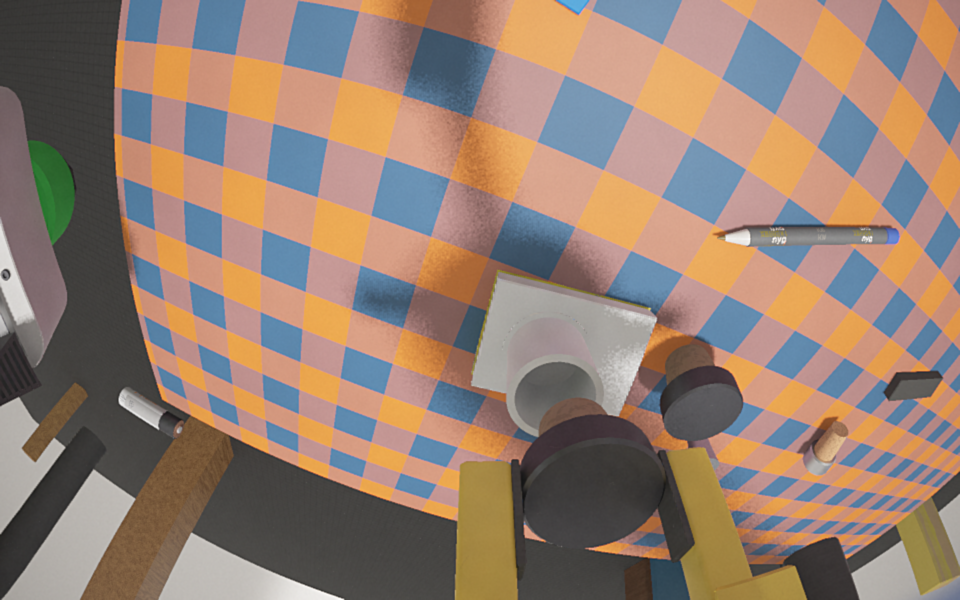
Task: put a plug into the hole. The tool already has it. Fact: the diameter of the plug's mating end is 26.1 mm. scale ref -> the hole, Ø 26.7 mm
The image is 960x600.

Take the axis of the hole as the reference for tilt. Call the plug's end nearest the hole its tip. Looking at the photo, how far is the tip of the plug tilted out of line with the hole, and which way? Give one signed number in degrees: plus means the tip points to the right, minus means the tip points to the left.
-2°

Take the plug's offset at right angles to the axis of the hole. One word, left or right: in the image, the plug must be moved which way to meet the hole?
left

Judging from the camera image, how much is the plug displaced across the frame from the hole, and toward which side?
4 mm toward the right

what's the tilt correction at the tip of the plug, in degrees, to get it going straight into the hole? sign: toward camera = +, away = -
+2°

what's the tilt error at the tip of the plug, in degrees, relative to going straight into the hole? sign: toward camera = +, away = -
-2°

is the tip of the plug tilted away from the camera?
yes

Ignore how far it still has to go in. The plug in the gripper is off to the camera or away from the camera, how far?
Away from the camera, 6 mm.

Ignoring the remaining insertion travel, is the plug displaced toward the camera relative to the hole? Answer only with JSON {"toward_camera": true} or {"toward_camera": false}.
{"toward_camera": false}
